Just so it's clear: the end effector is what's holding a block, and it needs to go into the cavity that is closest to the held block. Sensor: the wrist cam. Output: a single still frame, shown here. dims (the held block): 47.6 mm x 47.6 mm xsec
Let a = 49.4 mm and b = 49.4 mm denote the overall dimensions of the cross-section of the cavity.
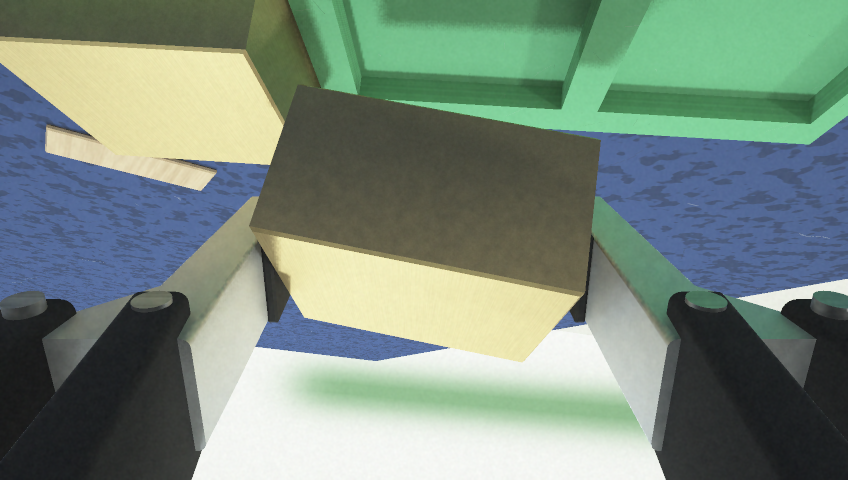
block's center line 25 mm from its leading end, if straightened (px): [429, 311]
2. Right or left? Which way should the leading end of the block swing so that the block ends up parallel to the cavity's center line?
left
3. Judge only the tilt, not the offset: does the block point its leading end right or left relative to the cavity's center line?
right
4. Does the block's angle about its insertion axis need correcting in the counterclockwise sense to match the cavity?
Yes.
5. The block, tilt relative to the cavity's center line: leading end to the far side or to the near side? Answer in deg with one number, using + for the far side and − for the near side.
6.3
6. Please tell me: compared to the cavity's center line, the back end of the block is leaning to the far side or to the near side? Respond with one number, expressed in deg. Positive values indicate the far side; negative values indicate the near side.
-6.3
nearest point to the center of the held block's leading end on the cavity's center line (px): [450, 181]
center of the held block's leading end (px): [440, 181]
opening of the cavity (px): [461, 44]
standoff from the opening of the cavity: 30 mm
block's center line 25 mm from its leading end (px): [413, 305]
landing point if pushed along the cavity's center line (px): [451, 43]
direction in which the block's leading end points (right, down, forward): [0.20, -0.90, 0.38]
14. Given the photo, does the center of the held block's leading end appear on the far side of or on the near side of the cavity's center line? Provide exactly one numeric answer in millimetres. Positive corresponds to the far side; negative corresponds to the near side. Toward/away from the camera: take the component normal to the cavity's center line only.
0
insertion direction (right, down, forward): [0.09, -0.95, 0.28]
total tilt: 9.1°
